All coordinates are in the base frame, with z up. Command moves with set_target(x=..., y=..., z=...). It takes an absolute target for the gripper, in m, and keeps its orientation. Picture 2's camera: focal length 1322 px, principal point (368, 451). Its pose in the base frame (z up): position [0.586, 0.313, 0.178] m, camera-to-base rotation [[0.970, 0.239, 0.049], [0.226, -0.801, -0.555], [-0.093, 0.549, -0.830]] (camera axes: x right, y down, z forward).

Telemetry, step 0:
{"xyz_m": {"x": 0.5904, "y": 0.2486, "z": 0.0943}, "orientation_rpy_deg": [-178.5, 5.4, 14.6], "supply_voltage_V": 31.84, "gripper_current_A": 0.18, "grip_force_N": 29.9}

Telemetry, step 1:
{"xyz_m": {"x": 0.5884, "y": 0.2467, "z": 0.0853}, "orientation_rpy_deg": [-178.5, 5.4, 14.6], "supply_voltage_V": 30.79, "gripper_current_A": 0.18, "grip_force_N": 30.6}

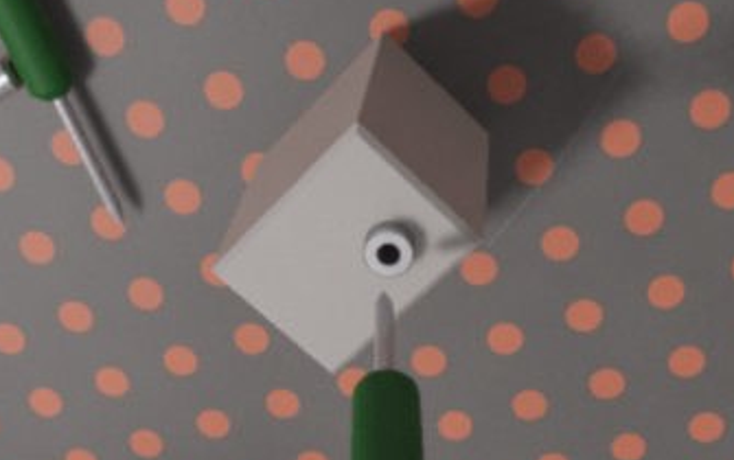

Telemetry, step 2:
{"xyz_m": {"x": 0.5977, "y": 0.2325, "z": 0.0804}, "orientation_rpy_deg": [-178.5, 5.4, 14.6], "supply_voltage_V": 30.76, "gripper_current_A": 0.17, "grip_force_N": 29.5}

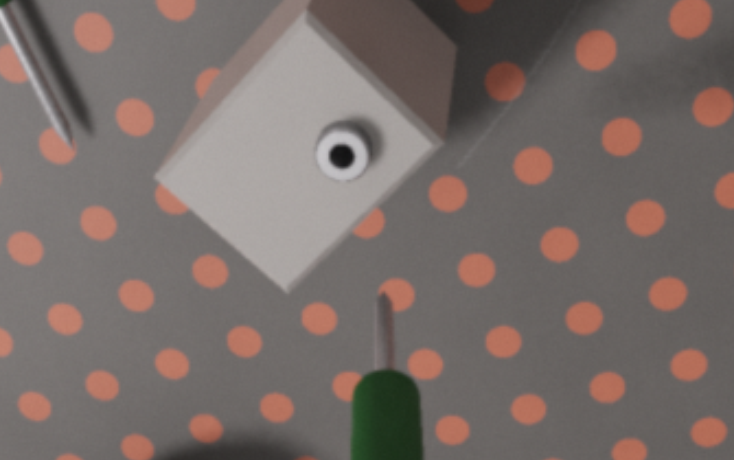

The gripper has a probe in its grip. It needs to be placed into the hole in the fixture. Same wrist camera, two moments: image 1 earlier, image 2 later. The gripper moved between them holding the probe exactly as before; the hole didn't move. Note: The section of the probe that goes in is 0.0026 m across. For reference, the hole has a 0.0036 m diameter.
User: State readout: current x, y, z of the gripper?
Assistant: {"x": 0.5977, "y": 0.2325, "z": 0.0804}
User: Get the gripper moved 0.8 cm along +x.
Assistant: set_target(x=0.6057, y=0.2325, z=0.0804)
